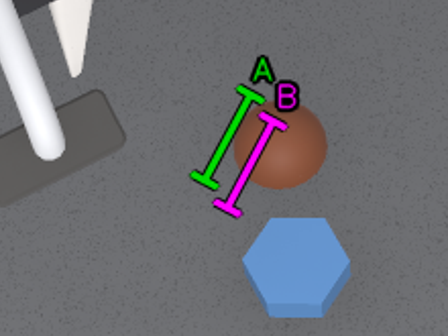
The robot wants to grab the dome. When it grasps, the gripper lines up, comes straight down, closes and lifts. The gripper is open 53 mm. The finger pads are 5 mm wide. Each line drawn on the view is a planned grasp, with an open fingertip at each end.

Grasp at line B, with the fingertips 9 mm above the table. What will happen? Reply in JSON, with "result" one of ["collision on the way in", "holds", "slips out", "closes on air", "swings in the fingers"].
{"result": "collision on the way in"}
